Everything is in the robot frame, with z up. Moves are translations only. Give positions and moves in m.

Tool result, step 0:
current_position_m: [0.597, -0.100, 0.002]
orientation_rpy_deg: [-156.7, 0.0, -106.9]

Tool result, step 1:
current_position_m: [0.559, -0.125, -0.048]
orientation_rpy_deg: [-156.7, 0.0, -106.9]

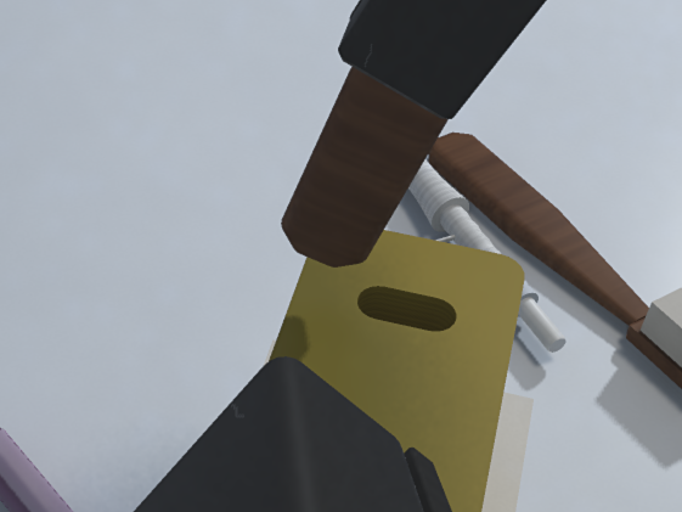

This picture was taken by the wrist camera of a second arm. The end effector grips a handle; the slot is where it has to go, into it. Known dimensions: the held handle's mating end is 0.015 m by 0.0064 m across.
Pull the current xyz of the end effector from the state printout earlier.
[0.559, -0.125, -0.048]
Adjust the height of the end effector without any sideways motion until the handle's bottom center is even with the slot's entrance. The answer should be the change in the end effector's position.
[0.000, 0.000, -0.007]
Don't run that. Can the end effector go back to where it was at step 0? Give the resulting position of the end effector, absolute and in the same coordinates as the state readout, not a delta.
[0.597, -0.100, 0.002]
